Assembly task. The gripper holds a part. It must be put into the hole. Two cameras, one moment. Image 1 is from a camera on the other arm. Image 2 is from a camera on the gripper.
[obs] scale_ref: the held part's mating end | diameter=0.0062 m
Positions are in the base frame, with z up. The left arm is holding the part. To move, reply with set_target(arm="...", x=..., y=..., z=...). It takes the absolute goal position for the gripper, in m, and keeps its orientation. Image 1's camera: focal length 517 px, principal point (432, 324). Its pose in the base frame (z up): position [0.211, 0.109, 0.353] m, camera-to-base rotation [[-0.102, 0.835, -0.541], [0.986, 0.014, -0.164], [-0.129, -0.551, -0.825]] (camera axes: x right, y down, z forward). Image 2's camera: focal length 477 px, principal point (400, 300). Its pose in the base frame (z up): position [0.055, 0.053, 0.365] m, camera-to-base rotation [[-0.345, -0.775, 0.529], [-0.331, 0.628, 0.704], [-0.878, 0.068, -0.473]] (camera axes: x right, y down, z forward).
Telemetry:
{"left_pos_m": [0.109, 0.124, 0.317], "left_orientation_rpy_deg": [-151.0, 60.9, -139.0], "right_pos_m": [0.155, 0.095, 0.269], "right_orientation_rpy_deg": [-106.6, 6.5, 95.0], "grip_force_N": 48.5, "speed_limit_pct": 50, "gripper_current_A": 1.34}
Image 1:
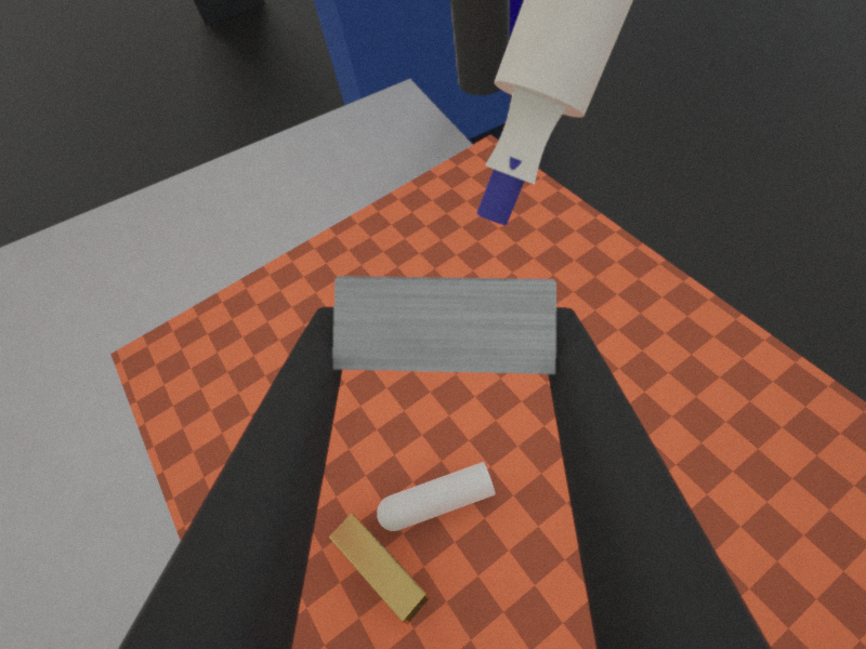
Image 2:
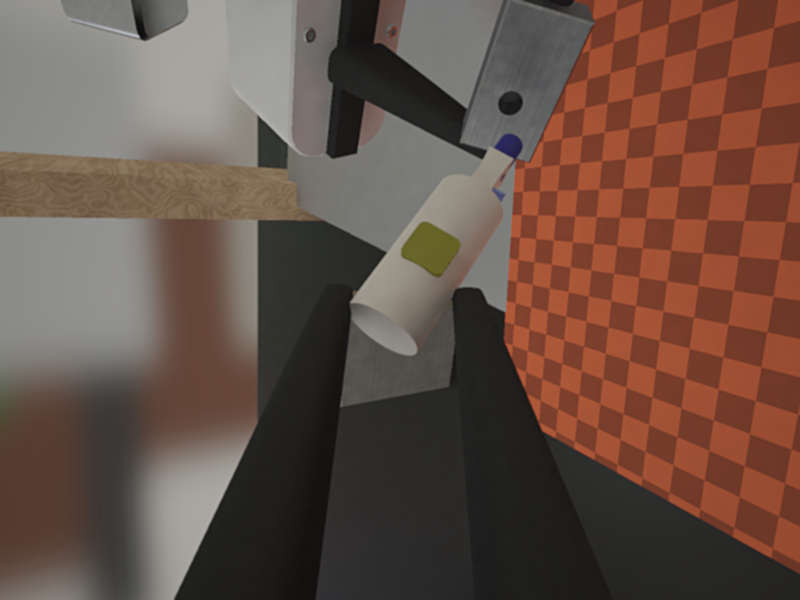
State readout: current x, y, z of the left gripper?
[0.109, 0.124, 0.317]
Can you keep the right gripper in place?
set_target(arm="right", x=0.155, y=0.095, z=0.269)
